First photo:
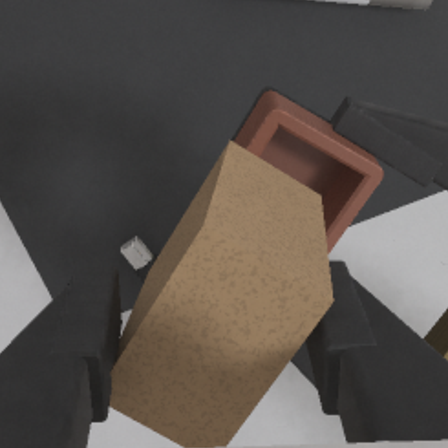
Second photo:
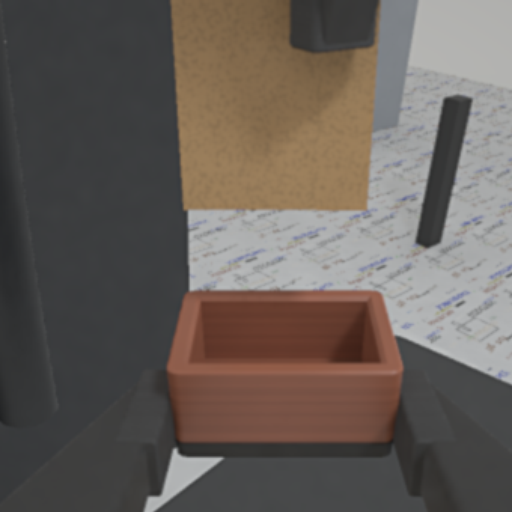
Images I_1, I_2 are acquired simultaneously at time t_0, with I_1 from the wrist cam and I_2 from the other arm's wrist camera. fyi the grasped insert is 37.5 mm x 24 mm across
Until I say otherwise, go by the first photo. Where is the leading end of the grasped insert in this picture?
[232, 234]
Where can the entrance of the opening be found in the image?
[281, 216]
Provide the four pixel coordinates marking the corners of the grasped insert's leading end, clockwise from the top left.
[230, 140], [321, 195], [235, 320], [149, 271]
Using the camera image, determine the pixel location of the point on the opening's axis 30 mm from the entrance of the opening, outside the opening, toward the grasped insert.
[294, 267]
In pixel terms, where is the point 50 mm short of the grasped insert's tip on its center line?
[212, 334]
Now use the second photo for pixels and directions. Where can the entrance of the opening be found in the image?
[284, 326]
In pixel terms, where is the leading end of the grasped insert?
[275, 197]
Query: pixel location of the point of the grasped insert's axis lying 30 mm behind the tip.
[276, 46]
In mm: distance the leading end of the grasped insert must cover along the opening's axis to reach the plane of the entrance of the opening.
24 mm
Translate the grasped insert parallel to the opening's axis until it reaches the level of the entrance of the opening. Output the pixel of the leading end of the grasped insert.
[275, 294]
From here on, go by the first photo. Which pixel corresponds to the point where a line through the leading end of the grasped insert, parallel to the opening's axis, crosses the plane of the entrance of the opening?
[228, 195]
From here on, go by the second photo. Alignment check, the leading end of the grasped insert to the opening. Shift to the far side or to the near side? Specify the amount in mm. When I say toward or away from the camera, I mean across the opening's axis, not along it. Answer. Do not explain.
near side, 15 mm
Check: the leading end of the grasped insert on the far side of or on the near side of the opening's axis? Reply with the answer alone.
far side
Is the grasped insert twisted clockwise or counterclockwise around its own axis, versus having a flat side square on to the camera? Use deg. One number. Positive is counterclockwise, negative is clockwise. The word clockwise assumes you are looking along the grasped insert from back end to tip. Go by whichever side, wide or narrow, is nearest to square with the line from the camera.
0
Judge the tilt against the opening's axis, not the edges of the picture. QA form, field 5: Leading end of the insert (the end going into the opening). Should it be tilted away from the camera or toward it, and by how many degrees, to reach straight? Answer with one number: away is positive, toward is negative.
8°
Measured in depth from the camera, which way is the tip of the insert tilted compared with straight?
Toward the camera
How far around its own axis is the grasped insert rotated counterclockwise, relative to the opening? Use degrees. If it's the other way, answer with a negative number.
0
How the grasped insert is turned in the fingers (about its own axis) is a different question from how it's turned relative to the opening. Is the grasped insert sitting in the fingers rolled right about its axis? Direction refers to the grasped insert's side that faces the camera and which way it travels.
no
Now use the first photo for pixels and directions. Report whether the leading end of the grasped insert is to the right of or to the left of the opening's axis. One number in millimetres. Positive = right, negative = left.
-13
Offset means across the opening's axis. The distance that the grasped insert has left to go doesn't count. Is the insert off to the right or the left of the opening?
It's off to the left.
